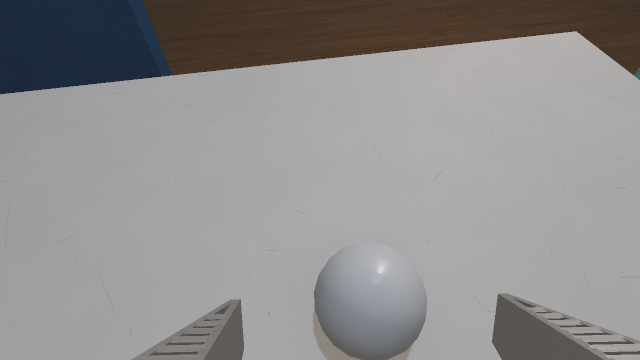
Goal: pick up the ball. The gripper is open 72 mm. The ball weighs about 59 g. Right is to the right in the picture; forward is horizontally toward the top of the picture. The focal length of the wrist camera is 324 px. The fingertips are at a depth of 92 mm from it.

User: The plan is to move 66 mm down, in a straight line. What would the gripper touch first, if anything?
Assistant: Nothing

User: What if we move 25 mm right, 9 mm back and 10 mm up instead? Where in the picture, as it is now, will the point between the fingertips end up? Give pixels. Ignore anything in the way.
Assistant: (481, 349)

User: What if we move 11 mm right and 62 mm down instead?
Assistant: (375, 357)
